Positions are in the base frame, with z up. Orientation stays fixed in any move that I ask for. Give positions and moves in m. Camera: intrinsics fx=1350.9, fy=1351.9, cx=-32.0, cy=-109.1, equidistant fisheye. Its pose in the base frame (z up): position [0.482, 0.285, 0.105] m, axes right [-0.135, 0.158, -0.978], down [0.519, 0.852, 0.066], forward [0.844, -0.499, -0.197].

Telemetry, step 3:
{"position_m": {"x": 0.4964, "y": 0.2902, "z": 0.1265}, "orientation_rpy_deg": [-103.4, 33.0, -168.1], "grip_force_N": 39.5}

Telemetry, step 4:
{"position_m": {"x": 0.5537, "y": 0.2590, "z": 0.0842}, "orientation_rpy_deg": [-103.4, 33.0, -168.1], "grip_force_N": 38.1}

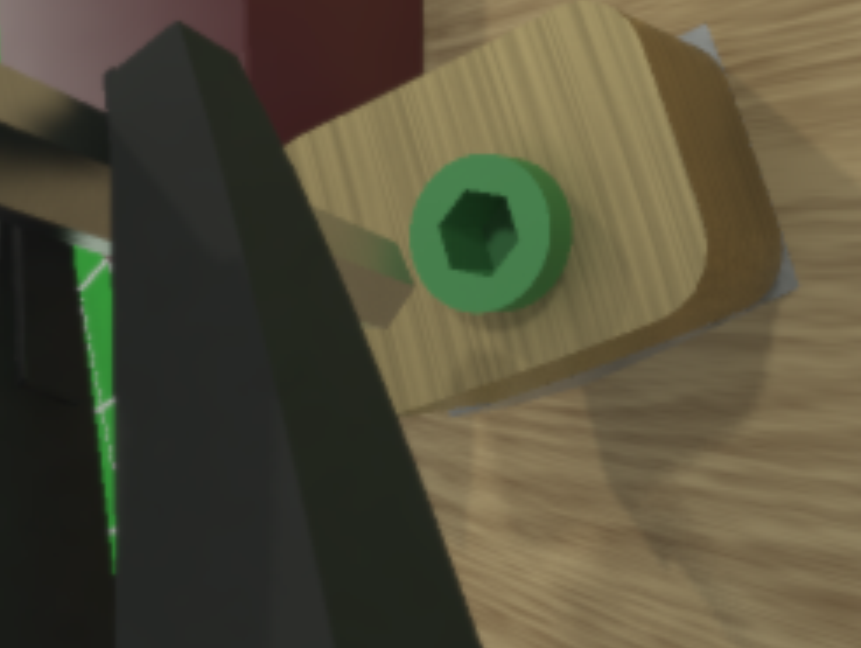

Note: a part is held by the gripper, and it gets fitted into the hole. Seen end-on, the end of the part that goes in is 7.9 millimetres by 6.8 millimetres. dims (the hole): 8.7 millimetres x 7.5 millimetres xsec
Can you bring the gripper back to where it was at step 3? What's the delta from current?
{"x": -0.0573, "y": 0.0312, "z": 0.0423}
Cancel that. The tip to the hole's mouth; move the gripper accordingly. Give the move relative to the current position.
{"x": 0.0111, "y": -0.0050, "z": -0.0176}
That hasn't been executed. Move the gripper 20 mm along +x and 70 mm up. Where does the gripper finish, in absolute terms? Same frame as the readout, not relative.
{"x": 0.5737, "y": 0.2590, "z": 0.1542}
